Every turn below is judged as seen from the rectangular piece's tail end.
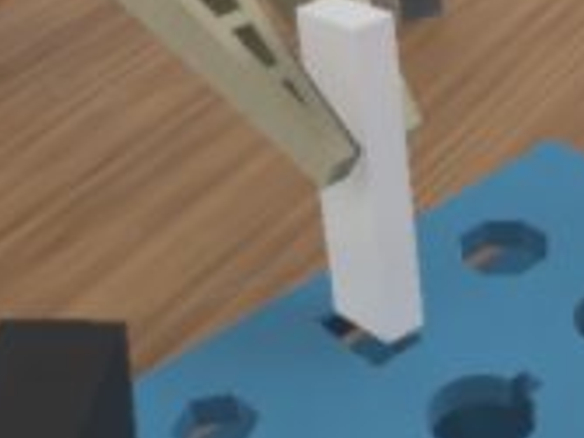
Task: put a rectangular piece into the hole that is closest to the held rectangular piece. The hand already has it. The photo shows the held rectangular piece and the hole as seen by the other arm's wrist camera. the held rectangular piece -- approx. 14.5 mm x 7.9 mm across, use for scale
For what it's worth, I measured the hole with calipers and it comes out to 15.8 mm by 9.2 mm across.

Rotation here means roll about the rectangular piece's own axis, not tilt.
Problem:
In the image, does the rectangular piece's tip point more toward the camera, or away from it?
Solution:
away
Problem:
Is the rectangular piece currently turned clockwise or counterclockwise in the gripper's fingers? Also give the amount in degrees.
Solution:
0°
